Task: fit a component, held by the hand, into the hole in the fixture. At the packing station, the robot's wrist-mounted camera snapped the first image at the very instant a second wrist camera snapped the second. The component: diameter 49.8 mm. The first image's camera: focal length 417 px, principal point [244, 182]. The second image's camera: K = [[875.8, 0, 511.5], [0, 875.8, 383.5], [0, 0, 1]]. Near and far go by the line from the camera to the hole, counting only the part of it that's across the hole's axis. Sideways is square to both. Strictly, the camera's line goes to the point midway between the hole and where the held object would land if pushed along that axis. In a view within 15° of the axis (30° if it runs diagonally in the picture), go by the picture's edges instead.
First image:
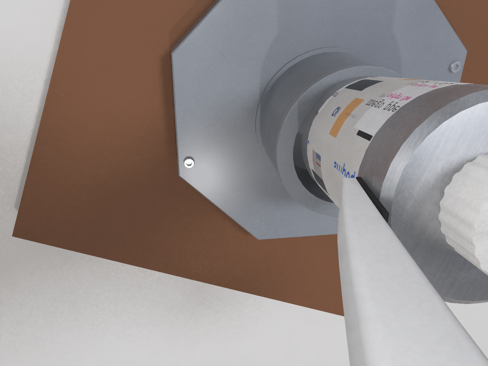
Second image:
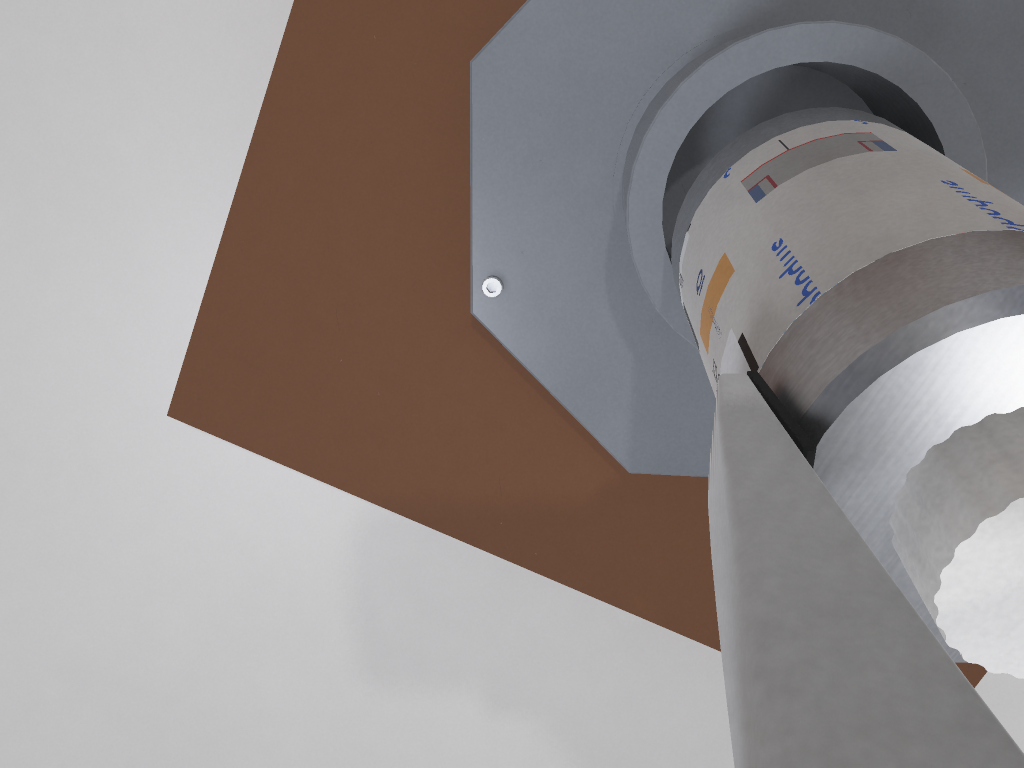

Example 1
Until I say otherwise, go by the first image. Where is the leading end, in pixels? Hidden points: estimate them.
[361, 139]
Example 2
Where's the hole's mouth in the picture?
[354, 147]
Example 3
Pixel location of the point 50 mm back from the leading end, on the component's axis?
[422, 170]
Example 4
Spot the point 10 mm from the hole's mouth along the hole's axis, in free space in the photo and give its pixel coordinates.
[364, 156]
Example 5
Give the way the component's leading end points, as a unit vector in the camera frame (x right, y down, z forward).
[-0.08, -0.27, 0.96]
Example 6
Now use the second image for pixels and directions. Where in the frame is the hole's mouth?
[803, 210]
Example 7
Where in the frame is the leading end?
[803, 241]
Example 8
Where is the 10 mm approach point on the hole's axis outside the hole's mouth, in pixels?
[815, 217]
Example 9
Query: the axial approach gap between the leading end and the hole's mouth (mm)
4 mm
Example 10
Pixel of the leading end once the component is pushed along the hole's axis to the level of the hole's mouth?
[798, 237]
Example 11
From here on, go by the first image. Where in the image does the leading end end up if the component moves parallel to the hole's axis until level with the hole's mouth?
[357, 136]
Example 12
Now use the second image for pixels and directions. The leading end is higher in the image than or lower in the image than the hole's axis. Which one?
Lower
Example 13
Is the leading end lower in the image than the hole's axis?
Yes
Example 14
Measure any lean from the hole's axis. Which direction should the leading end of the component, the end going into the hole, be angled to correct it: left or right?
right
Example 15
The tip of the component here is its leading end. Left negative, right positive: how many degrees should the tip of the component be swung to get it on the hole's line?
4°
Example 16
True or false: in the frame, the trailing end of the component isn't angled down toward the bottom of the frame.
False
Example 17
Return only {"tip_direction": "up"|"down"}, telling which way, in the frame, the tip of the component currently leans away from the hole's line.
{"tip_direction": "up"}
